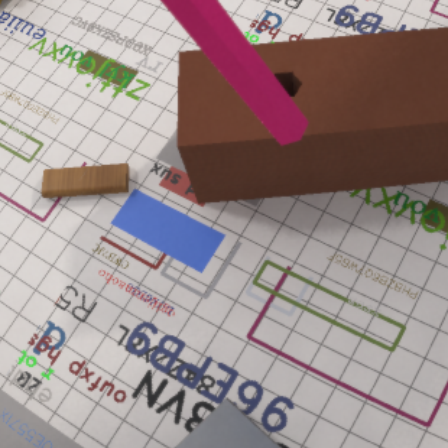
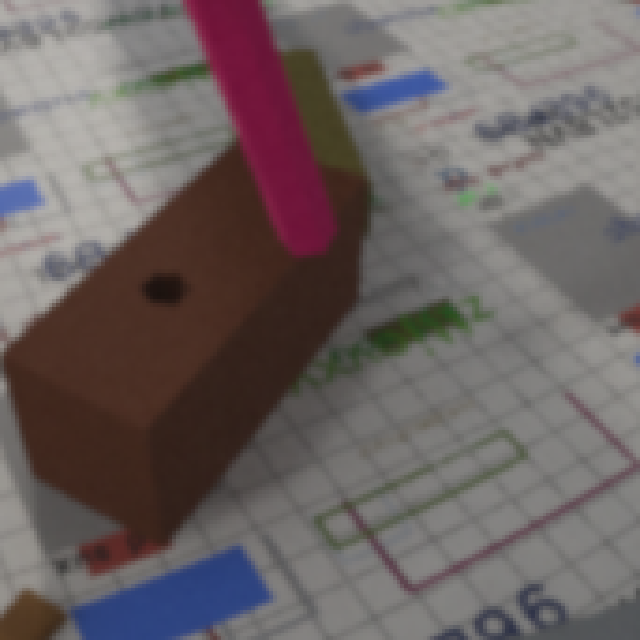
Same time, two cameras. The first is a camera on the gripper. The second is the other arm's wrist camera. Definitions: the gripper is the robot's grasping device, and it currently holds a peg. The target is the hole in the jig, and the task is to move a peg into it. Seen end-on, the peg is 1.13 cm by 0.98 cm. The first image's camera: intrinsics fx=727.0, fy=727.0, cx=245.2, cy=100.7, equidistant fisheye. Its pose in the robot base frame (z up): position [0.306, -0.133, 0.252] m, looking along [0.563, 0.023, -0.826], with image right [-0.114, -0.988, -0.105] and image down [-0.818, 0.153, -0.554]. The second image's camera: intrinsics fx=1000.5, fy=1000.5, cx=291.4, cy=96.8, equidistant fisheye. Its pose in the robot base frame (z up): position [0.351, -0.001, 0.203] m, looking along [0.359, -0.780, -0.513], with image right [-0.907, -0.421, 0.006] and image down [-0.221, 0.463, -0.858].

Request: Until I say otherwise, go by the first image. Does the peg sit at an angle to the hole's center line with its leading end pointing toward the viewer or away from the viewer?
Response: Toward
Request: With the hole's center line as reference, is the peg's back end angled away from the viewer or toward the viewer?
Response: Away
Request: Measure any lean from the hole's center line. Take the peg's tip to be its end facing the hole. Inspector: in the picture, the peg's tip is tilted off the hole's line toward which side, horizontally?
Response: Right
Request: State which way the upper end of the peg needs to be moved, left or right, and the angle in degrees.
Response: Right, 20 degrees
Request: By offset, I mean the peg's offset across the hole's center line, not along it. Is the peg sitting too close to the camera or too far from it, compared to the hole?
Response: Too close
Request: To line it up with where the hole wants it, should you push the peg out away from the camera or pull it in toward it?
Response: Push out
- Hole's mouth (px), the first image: (284, 84)
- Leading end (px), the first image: (289, 128)
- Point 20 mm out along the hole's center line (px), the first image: (280, 48)
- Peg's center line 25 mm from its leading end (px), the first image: (249, 76)
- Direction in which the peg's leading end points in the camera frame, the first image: [0.45, 0.54, 0.71]
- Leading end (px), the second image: (308, 233)
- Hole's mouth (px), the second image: (165, 288)
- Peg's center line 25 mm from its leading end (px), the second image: (278, 152)
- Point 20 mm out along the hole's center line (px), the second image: (159, 217)
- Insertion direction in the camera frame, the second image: [-0.01, 0.86, 0.51]
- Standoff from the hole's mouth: 29.4 mm
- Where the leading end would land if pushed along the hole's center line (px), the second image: (306, 341)
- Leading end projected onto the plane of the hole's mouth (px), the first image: (294, 177)
